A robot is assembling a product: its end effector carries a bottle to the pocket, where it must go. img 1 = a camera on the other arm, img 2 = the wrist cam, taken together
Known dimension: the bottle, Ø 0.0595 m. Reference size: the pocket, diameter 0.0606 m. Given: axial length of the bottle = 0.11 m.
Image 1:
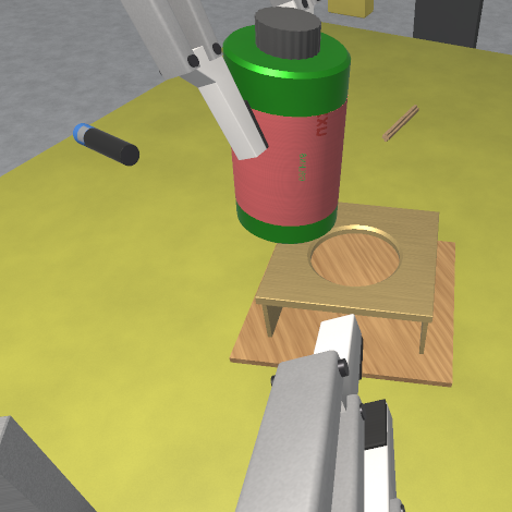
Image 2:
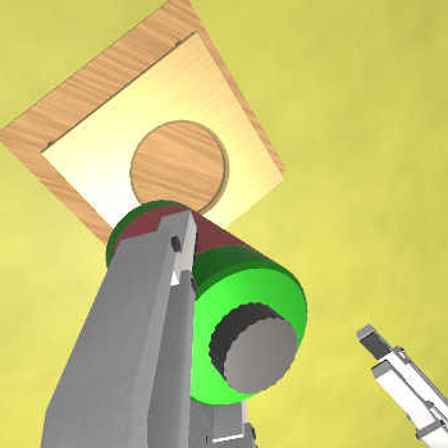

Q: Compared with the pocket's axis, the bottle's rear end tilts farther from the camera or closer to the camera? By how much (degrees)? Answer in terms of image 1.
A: 2 degrees closer
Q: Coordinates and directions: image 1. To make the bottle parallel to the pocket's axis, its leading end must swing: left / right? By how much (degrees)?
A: 6 degrees right
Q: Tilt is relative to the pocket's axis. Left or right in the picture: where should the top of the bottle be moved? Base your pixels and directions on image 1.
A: Left
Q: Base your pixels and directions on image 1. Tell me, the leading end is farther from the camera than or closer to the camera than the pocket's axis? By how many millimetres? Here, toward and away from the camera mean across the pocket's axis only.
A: 3.9 mm closer
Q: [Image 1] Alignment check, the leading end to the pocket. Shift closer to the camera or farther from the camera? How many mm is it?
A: 3.9 mm farther
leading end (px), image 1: (287, 214)
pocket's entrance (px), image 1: (355, 253)
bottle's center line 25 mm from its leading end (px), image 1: (287, 179)
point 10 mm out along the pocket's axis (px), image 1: (355, 242)
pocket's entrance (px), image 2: (181, 173)
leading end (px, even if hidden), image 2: (159, 251)
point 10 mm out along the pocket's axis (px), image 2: (186, 177)
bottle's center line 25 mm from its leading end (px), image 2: (174, 267)
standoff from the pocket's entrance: 36.4 mm
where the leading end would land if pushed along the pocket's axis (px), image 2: (145, 228)
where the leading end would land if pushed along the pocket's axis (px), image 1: (293, 260)
